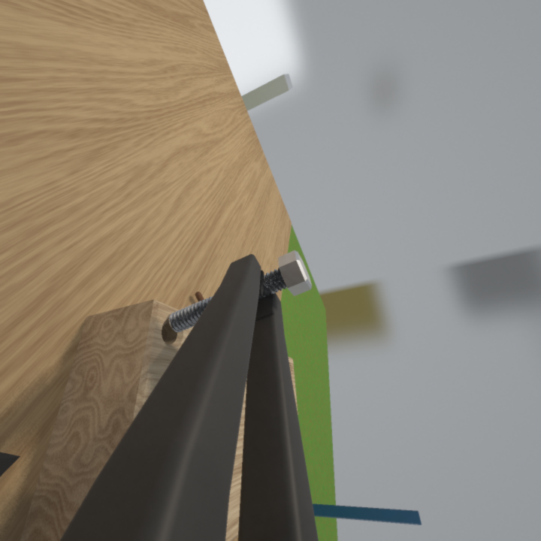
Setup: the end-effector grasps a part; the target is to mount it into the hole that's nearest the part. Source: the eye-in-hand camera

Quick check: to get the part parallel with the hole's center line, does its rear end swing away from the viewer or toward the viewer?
Toward
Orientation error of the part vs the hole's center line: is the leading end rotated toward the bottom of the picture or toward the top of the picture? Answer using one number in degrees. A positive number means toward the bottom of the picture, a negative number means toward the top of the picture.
9.7
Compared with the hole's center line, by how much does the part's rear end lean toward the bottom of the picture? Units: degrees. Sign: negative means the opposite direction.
-9.7
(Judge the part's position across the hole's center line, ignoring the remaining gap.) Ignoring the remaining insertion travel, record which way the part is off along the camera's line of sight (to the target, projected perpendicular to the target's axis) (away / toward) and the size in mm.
Away, 1 mm
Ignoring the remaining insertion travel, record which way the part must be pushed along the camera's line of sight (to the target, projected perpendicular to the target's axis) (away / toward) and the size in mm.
Toward, 1 mm
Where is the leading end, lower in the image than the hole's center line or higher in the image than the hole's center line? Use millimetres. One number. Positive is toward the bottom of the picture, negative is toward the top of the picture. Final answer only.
-4
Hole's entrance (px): [173, 332]
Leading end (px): [175, 322]
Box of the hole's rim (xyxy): [164, 321, 180, 343]
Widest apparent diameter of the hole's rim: 22 px
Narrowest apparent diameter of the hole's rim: 16 px
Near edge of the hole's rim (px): [165, 334]
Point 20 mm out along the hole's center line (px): [208, 325]
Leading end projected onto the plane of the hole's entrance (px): [173, 323]
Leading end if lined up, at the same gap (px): [174, 332]
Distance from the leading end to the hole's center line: 4 mm
